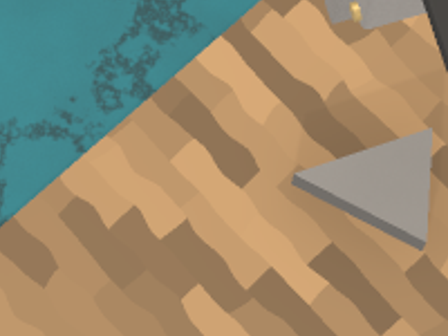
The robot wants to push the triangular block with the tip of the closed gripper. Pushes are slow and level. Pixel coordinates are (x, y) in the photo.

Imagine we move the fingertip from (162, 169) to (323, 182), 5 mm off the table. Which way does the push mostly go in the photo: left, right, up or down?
right

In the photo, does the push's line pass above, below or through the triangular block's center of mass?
Through it

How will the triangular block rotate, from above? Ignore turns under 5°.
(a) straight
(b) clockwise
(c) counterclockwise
a
